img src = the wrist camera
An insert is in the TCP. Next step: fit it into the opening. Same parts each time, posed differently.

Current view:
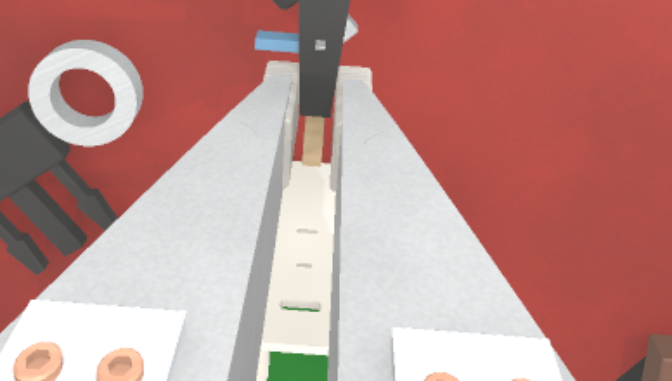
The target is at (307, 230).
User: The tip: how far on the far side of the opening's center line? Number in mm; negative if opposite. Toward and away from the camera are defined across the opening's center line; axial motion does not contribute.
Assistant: 0

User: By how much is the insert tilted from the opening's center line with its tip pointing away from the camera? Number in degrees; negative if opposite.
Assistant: 0

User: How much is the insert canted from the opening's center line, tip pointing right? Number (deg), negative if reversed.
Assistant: -1

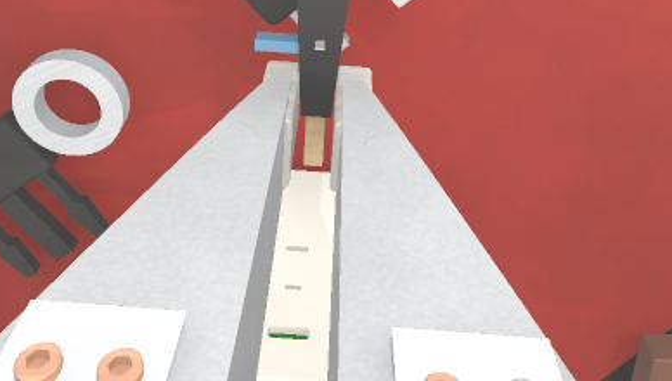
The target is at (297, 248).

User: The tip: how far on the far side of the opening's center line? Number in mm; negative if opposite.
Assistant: 5

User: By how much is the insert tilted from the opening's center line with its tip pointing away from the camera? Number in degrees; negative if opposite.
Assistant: -3

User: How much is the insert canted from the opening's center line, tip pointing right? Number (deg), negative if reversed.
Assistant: 0

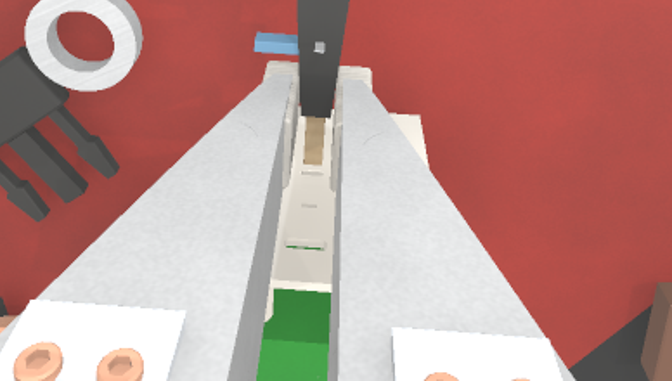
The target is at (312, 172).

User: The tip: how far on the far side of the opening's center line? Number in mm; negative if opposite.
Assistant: 0

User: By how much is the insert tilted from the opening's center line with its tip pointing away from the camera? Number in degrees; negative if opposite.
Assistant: 0

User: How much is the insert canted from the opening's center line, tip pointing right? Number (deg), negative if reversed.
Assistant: 0

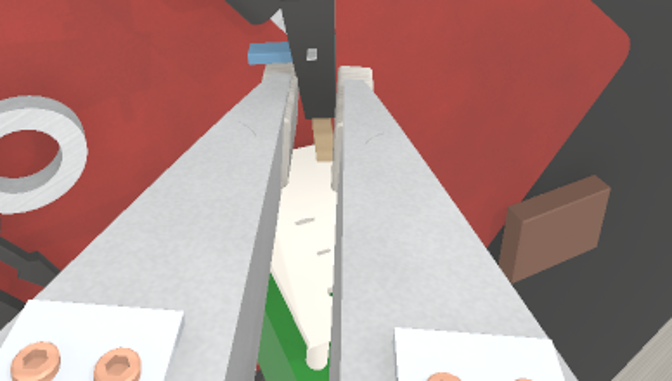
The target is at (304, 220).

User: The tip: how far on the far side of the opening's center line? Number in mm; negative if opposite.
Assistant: -7

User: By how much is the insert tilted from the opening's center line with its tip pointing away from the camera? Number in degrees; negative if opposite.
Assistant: 4

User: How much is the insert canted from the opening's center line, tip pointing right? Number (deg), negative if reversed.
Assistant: 9

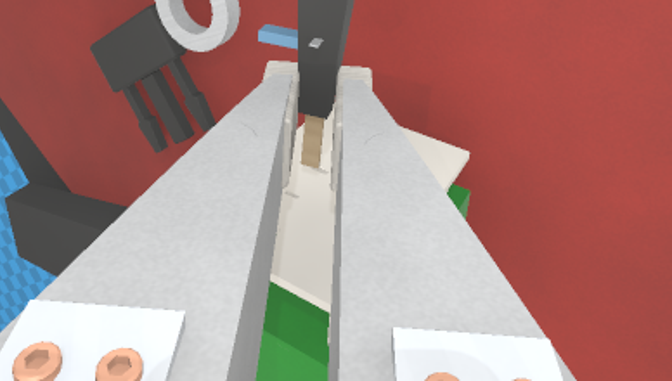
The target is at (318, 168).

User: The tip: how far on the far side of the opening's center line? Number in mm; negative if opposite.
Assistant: -4

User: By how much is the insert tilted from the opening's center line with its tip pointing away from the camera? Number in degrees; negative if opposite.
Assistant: -3

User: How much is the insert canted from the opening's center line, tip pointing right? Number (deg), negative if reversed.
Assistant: -2

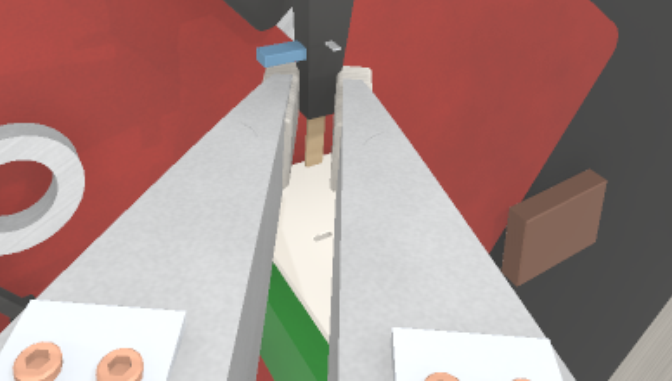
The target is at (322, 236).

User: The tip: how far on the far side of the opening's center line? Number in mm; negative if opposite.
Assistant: -1

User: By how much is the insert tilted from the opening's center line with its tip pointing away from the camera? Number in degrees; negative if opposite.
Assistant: 0

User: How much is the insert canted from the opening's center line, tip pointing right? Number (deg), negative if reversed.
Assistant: 0

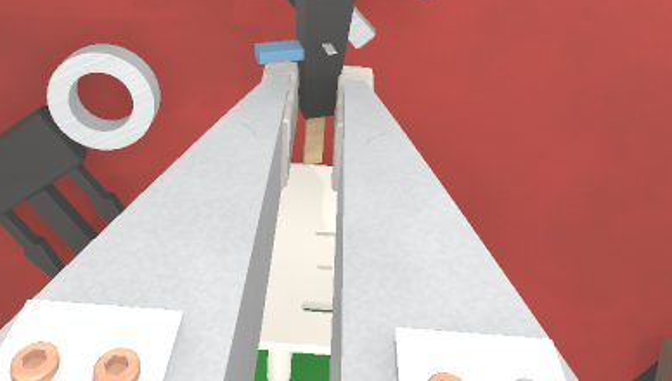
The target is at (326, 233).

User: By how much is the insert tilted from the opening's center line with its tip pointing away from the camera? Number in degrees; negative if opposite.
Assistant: 4

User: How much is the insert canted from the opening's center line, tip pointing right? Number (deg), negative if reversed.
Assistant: 0

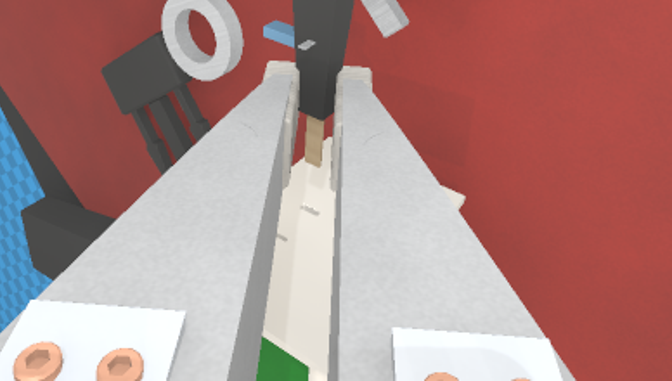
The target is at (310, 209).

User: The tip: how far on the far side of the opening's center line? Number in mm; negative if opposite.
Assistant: 0

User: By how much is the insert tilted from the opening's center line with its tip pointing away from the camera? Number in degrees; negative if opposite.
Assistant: 0

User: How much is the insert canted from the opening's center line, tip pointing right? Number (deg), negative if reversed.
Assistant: 0
